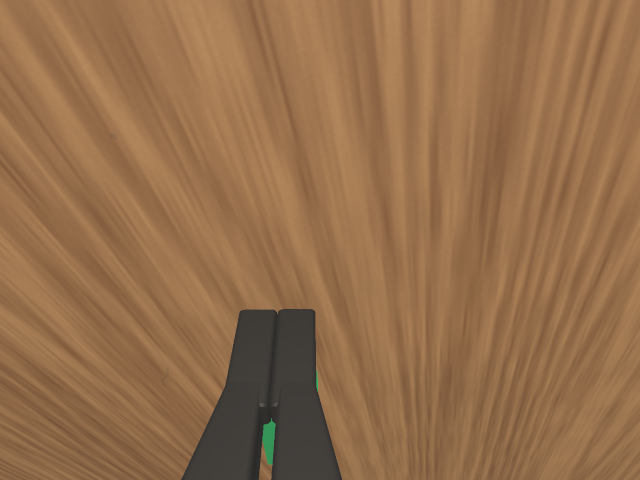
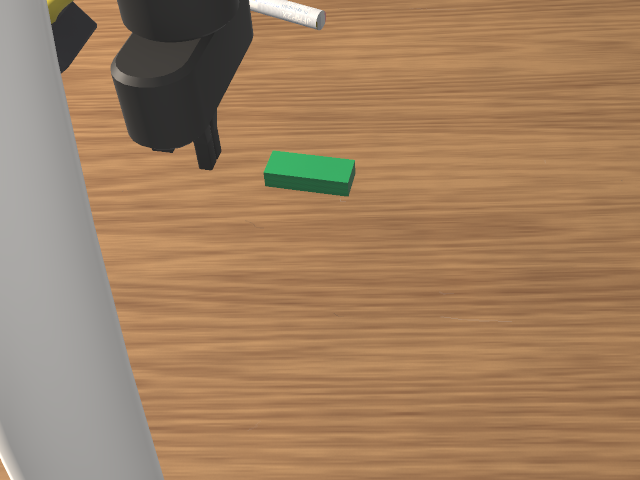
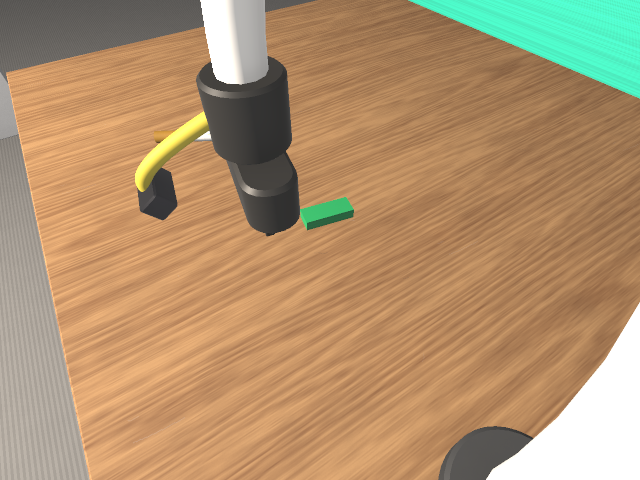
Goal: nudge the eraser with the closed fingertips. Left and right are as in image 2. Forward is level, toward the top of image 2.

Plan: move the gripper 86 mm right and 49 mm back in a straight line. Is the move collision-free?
No.
